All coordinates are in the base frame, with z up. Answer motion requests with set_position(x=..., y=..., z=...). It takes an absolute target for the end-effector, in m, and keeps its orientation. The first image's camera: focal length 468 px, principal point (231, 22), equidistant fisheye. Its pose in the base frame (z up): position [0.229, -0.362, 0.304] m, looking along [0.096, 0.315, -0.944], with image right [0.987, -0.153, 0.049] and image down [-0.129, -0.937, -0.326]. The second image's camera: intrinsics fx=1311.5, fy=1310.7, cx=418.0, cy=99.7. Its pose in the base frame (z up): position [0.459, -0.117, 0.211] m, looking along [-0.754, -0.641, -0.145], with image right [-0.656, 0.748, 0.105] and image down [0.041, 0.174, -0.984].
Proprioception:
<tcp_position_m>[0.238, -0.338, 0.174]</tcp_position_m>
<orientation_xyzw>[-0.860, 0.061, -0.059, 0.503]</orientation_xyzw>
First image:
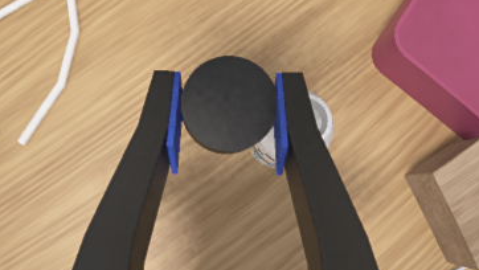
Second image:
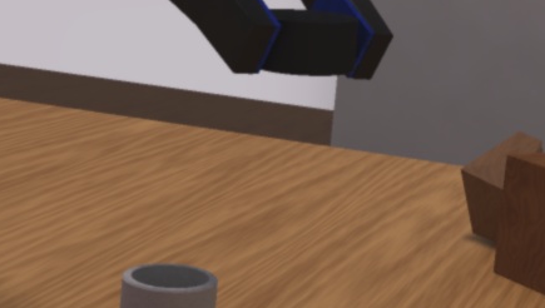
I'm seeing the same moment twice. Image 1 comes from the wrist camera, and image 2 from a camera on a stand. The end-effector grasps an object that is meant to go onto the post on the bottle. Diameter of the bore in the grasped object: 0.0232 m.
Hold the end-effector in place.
set_position(x=0.238, y=-0.338, z=0.174)
